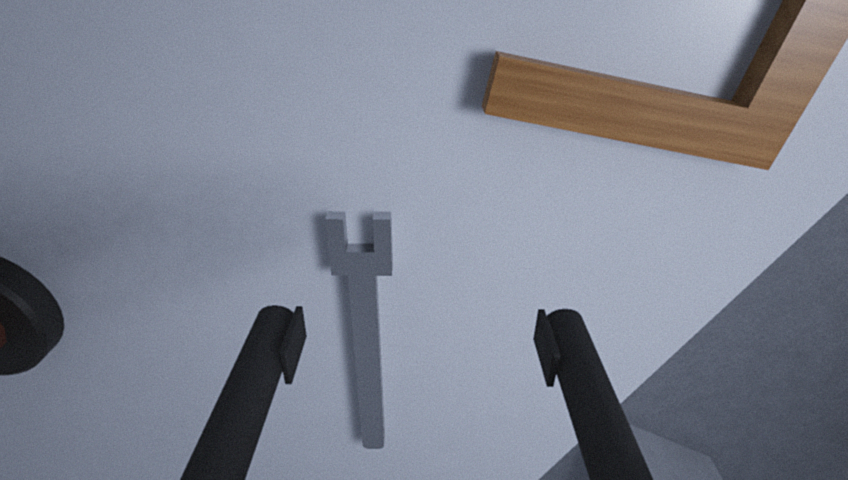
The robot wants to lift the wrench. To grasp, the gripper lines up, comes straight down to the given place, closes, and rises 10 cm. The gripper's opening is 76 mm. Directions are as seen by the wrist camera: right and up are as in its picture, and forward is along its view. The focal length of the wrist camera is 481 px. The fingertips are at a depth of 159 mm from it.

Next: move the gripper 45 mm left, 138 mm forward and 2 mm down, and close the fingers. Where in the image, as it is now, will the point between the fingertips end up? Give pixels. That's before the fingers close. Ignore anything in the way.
(349, 287)

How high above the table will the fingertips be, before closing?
6 mm

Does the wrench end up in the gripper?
Yes.
